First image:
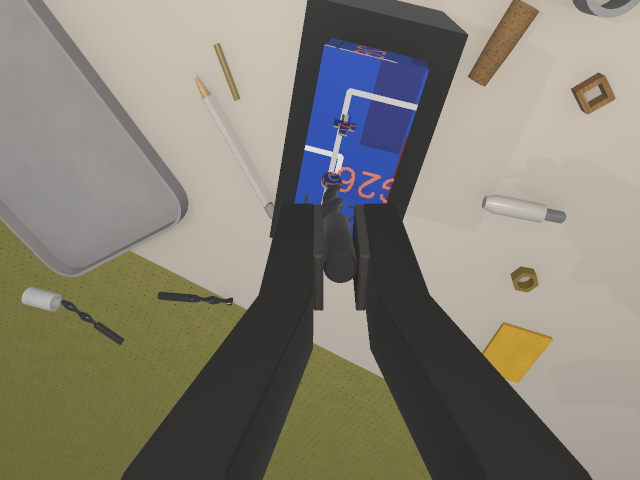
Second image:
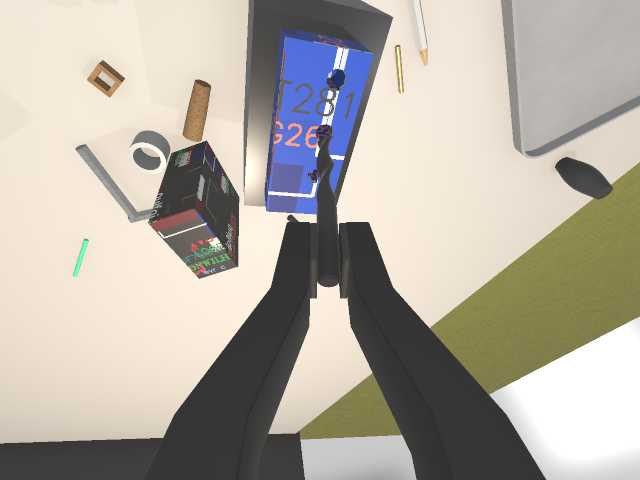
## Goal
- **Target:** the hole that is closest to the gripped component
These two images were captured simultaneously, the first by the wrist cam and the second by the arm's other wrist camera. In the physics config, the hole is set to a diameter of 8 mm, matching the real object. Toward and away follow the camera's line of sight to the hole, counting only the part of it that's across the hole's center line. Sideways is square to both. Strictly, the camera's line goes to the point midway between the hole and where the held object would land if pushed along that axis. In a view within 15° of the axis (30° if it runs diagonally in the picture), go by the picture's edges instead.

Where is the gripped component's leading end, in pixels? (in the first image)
(332, 191)
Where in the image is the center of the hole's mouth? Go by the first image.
(331, 182)
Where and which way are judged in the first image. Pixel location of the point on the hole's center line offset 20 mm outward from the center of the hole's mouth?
(323, 206)
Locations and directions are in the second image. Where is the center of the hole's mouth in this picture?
(324, 133)
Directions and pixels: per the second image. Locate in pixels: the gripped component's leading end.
(324, 140)
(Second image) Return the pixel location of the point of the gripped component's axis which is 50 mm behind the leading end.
(327, 234)
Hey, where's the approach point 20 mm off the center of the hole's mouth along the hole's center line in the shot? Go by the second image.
(333, 155)
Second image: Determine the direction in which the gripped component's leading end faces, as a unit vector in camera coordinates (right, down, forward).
[0.00, -0.83, 0.55]
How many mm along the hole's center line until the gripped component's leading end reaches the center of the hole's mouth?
7.1 mm
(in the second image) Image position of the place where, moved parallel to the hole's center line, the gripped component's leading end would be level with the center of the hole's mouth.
(321, 133)
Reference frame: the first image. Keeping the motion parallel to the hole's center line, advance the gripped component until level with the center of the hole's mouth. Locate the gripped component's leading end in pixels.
(334, 183)
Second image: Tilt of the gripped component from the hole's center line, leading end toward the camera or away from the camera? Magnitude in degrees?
toward, 7°
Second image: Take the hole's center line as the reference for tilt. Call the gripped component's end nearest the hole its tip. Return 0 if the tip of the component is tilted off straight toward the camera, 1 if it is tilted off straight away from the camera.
0
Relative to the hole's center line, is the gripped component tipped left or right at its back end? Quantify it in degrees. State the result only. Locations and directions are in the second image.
left, 13°
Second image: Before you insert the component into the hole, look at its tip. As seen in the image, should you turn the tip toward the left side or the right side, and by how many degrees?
The left side, 13 degrees
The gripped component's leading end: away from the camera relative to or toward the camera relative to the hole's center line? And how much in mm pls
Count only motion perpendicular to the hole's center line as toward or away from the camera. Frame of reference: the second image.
toward, 0.8 mm
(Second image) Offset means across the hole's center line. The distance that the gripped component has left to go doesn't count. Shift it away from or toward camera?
Away
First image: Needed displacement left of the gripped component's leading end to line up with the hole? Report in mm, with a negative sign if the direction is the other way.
1.3
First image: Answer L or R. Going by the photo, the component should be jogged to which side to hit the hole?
L
